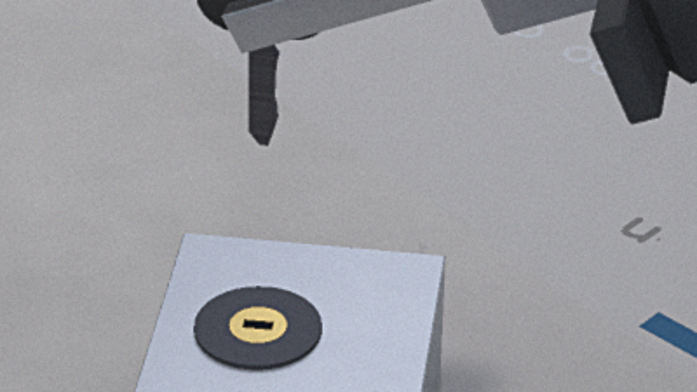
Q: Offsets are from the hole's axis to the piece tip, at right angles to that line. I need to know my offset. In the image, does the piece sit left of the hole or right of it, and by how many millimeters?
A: Right of it, 1.3 mm
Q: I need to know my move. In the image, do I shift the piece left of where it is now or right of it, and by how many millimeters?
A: Left of it, 1.3 mm
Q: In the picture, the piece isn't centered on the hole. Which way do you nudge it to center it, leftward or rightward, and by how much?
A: Leftward, 1.3 mm
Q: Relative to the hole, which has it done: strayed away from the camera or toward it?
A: toward
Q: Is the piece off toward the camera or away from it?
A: toward
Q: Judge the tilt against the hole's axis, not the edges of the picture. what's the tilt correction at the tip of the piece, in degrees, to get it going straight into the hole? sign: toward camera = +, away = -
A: +6.1°
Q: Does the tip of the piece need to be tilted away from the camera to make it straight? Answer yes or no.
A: no
